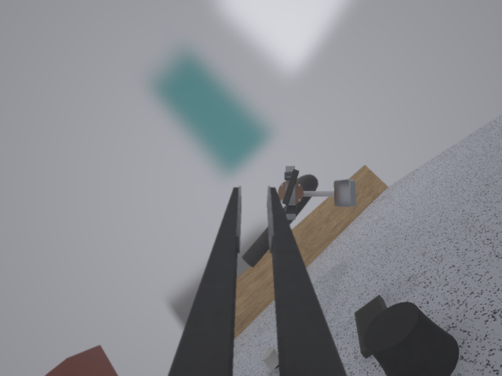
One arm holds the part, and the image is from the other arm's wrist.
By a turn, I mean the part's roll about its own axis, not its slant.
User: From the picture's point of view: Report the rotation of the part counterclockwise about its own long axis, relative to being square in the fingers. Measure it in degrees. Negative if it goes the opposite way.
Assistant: -19
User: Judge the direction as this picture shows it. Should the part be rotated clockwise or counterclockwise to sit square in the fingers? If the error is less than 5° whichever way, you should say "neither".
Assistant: counterclockwise
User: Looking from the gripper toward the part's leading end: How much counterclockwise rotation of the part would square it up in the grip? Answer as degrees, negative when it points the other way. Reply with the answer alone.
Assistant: -19
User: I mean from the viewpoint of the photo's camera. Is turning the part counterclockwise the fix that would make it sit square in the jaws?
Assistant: yes
